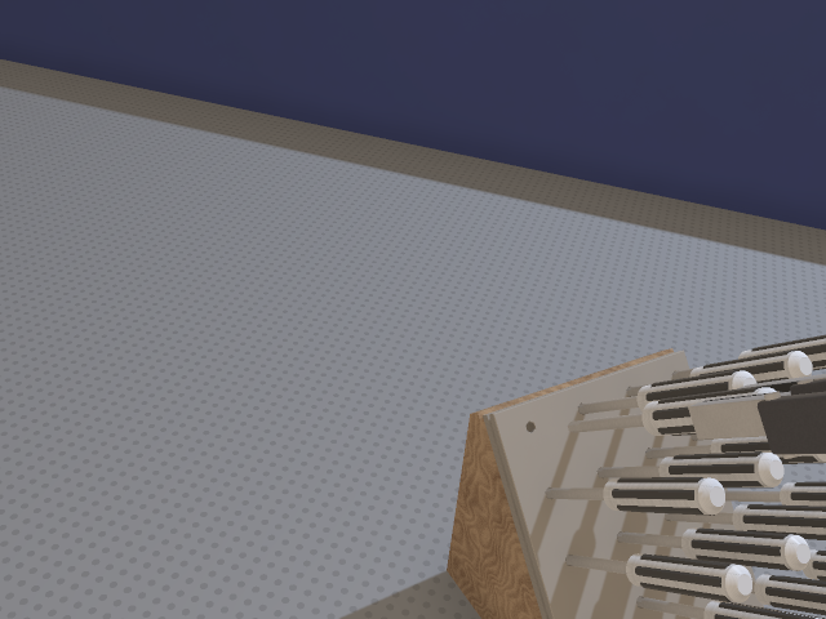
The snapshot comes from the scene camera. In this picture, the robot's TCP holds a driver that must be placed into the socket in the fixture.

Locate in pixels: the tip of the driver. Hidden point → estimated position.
(571, 427)
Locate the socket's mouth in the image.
(530, 427)
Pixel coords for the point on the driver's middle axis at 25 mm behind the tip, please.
(605, 423)
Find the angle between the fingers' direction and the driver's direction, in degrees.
0
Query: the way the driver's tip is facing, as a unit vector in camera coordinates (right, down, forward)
[-0.41, 0.18, 0.89]
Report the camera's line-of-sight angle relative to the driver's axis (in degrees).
36
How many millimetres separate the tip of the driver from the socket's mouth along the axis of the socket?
32 mm
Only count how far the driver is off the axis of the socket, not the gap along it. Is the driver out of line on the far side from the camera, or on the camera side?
On the far side from the camera, 1 mm.
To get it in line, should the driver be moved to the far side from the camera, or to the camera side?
To the camera side, 1 mm.
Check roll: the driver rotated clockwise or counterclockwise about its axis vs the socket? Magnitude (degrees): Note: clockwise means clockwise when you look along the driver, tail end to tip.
Can't tell exactly from this view: somewhere between 29 degrees clockwise and 4 degrees counterclockwise. I'd look again from closer, or from another side.
